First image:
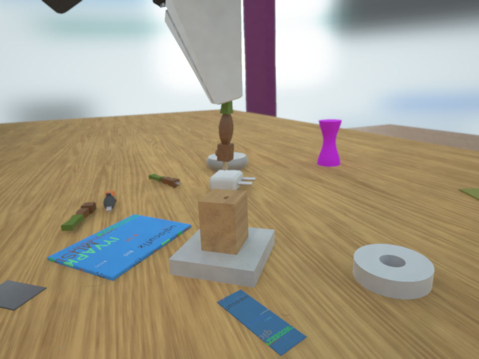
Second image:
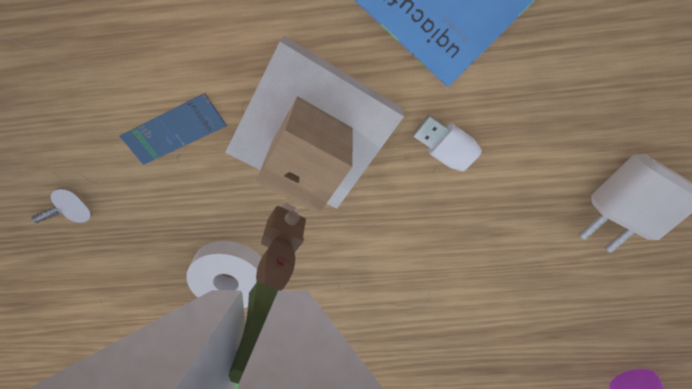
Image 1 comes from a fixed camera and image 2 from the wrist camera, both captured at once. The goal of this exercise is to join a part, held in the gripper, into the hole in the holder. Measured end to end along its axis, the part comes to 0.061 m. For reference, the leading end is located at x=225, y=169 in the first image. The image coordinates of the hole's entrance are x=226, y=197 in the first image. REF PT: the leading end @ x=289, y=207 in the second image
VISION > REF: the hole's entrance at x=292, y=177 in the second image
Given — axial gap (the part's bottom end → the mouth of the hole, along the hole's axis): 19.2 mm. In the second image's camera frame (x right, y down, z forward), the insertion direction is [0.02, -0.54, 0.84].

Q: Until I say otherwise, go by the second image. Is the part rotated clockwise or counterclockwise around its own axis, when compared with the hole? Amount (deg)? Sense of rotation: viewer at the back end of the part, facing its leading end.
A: 0 degrees
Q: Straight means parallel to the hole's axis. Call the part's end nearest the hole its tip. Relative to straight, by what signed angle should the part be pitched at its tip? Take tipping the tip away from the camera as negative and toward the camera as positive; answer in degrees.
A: -4°
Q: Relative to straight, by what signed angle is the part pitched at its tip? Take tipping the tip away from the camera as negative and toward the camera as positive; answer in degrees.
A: +4°
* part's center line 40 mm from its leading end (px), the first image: x=226, y=108
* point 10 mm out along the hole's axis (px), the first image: x=225, y=183
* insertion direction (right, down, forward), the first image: [0.04, 0.96, 0.27]
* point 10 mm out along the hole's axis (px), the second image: x=289, y=191
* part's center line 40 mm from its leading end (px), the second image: x=267, y=302
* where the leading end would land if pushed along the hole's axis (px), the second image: x=296, y=178
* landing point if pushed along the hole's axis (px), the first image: x=226, y=196
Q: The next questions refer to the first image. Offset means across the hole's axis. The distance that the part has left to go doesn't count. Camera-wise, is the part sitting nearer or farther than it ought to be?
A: farther
